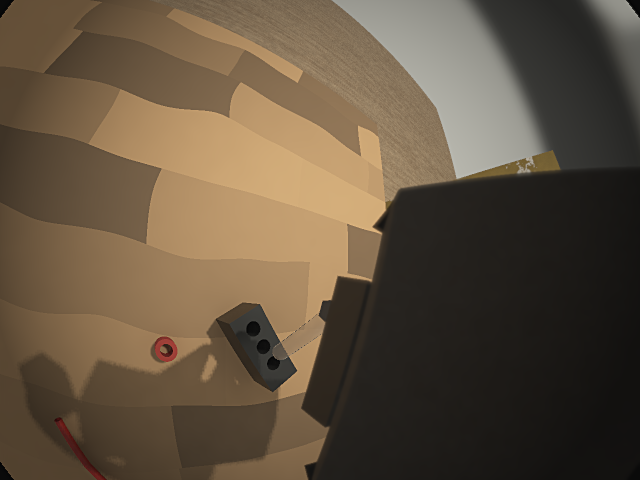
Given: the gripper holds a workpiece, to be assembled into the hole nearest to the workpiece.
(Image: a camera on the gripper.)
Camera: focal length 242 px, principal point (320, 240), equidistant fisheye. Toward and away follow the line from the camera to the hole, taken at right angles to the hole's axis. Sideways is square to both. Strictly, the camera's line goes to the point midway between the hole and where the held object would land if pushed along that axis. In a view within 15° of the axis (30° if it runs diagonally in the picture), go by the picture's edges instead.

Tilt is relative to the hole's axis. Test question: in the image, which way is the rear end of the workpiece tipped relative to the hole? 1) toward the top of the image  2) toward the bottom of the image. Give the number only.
1

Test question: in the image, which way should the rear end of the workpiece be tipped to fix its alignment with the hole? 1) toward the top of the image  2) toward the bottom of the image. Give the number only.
2

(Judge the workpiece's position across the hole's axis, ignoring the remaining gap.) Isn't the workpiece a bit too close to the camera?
Yes

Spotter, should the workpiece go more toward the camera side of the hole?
No
